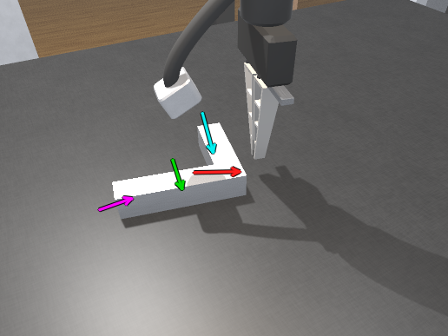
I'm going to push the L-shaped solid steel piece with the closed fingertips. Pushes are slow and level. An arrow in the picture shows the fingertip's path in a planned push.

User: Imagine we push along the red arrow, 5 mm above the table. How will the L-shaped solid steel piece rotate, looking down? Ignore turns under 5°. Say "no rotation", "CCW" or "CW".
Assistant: CW
